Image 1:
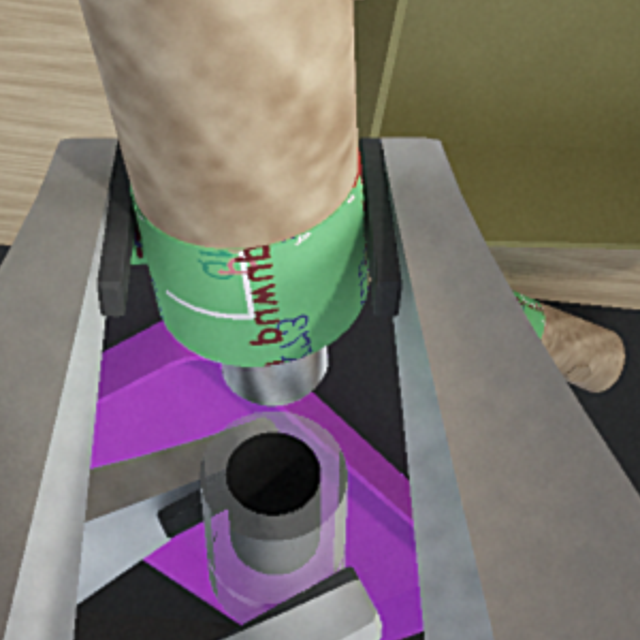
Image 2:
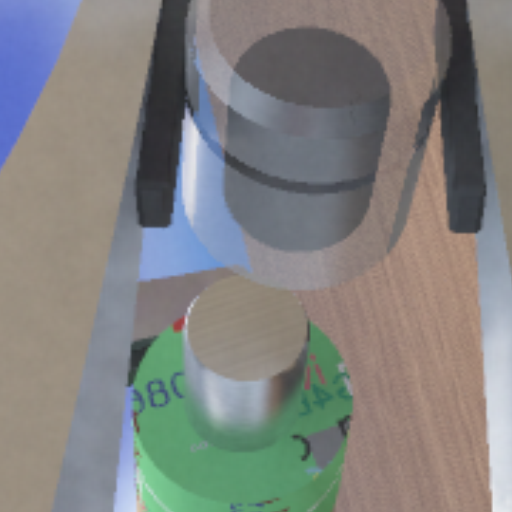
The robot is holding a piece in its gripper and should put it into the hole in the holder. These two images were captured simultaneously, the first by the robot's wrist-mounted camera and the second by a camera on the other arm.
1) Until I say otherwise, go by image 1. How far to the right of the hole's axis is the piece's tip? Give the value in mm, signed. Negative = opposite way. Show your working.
Tip at [275, 363], hole at [273, 472]
Gap along the axis ≈ 26.8 mm
Pushed straight in, it lands at [278, 492]
Its miss has a component of 4.2 px to the right
Scale that way ≈ 7.25 px/mm
Offset = 4.2 / 7.25 = 0.6 mm
So: 0.6
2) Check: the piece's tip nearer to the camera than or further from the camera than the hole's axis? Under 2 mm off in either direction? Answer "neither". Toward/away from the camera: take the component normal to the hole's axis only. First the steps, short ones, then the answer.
Image 1: tip at [275, 363], hole at [273, 472]
Image 2: tip at [247, 326], hole at [297, 185]
Let g be the gap along the axis, d the offset away from image 1's camera, and s the offset to the right in image 1
s ≈ 0.6 mm
In image 1 it looks 12.5 mm out along the axis: 0.56 g + 0.83 d = 12.5
In image 2 it looks 14.9 mm out along the axis: 0.52 g - 0.4 d - 0.75 s = 14.9
Solving: g = 27.1 mm, d = -3.2 mm
So: nearer
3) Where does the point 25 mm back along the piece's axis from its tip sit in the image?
[251, 214]
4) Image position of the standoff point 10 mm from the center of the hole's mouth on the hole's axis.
[272, 427]
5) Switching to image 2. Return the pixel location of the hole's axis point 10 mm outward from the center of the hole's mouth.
[289, 241]
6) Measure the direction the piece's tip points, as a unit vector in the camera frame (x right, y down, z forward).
[0.08, -0.71, -0.70]
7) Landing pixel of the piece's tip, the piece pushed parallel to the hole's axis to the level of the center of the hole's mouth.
[262, 189]
